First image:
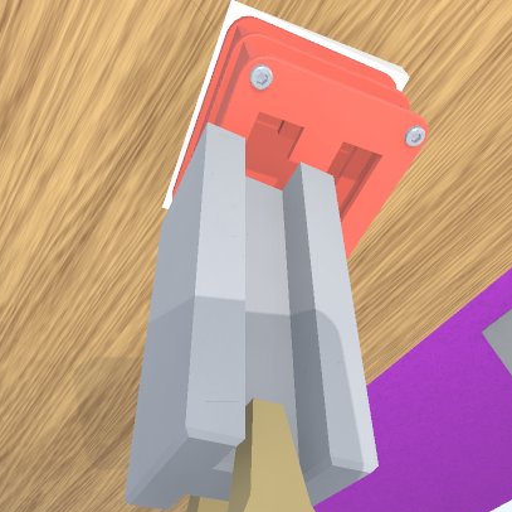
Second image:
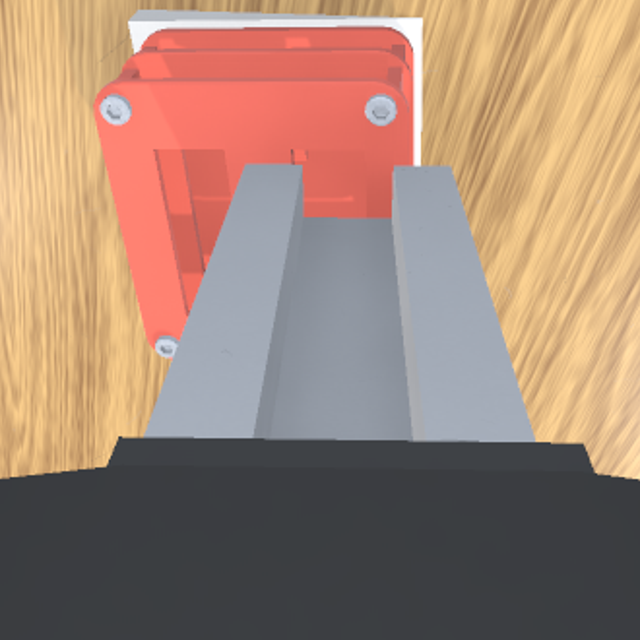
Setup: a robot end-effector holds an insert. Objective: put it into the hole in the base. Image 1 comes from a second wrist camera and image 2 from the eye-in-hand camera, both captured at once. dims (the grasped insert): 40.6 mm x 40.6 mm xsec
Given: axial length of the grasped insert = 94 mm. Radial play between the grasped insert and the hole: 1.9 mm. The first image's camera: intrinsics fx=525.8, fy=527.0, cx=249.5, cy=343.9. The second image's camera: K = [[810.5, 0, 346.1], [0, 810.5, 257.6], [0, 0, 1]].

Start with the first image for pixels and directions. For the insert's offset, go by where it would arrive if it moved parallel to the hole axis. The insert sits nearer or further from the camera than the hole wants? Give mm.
Nearer, 10 mm.
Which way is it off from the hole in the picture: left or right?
Left
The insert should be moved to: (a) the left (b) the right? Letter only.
b
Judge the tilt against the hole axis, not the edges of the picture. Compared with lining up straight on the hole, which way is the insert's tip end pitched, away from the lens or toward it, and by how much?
Toward the lens, 3°
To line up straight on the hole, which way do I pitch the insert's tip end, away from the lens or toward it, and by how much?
Away from the lens, 3°
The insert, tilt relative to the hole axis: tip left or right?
right
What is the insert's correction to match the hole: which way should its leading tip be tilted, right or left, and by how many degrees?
Left, 9 degrees
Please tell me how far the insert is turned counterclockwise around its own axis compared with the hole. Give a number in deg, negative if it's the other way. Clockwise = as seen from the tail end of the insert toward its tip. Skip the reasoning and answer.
-2
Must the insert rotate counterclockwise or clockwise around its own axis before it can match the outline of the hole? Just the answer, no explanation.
counterclockwise
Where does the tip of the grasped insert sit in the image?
(243,199)
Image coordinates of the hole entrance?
(292,194)
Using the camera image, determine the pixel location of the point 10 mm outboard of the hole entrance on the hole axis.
(299,212)
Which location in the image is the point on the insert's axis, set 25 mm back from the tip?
(243,256)
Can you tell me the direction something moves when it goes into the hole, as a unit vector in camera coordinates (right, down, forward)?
[-0.15, -0.75, 0.65]
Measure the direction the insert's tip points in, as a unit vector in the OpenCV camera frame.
[-0.01, -0.81, 0.58]
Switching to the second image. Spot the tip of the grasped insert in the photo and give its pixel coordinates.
(347,254)
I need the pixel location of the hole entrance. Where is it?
(267,239)
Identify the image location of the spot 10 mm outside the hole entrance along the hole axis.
(259,265)
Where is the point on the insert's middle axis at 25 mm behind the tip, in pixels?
(345,314)
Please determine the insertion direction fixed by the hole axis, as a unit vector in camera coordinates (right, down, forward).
[0.10, -0.56, 0.82]
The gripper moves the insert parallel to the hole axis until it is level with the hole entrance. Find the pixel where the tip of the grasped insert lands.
(351,233)
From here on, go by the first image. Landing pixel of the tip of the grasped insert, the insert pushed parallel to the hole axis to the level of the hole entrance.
(239,184)
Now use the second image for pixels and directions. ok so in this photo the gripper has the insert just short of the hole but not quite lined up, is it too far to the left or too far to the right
too far to the right
